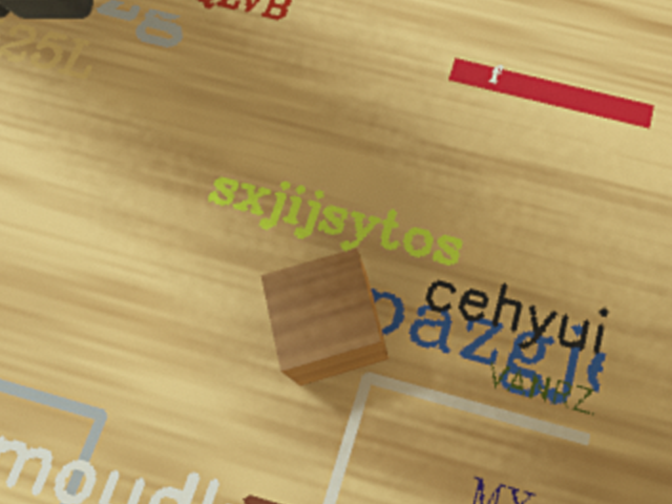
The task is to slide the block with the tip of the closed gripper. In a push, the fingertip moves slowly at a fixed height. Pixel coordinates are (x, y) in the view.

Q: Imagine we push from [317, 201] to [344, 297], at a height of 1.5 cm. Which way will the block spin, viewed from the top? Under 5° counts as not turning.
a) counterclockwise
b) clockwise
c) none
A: b
